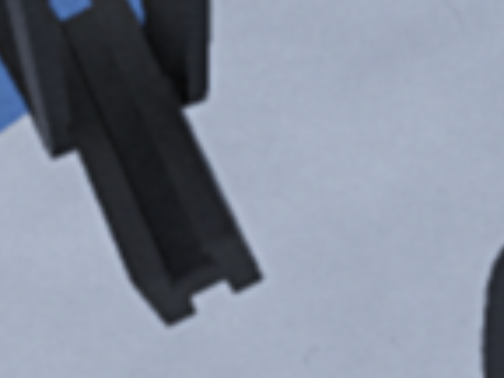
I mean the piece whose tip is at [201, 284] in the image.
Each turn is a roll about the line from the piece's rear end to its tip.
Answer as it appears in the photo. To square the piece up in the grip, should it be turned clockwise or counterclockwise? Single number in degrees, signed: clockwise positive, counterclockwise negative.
15
